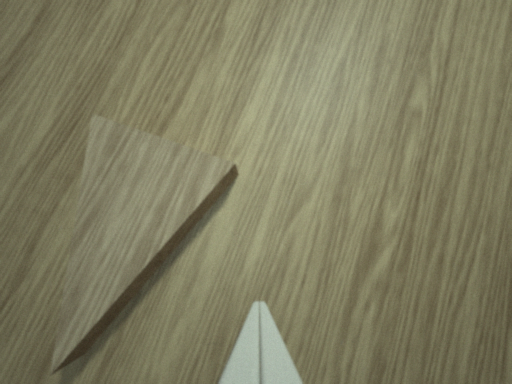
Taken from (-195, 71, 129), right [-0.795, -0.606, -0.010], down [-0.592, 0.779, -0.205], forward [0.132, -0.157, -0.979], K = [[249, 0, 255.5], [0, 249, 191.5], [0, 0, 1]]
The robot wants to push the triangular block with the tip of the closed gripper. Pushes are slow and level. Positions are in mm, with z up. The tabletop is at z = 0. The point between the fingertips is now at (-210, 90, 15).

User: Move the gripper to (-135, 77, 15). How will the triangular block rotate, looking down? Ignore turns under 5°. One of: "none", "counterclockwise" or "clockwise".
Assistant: counterclockwise

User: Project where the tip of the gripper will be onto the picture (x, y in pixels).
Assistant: (150, 177)

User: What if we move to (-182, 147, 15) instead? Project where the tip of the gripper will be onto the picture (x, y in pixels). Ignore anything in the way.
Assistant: (120, 376)

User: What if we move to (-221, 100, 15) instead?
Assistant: (266, 339)

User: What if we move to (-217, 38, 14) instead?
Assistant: (338, 216)

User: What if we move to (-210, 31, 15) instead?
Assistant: (335, 196)
